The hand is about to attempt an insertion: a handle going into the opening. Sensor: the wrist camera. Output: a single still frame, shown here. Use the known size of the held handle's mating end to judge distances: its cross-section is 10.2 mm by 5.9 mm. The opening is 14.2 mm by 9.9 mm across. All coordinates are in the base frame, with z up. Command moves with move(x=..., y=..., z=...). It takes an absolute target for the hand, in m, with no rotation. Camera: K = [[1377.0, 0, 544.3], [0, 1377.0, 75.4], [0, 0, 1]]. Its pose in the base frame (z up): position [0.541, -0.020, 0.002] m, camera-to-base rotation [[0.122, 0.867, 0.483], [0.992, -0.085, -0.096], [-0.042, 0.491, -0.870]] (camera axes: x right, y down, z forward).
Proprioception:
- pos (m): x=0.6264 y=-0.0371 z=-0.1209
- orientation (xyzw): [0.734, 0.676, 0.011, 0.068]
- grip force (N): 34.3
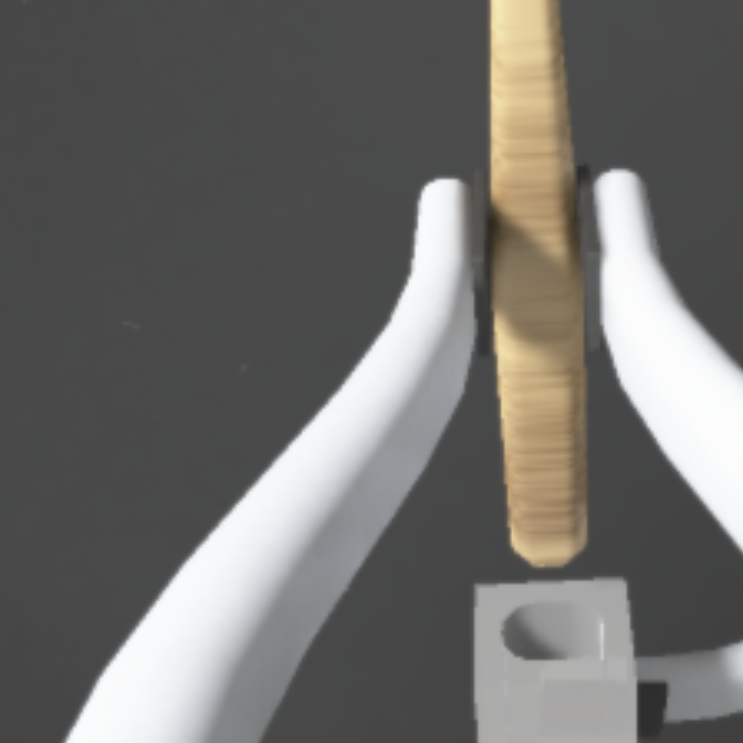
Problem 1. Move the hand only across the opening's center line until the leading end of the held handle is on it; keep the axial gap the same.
move(x=0.6263, y=-0.0371, z=-0.1193)
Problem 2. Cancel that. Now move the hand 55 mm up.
move(x=0.6264, y=-0.0371, z=-0.0659)
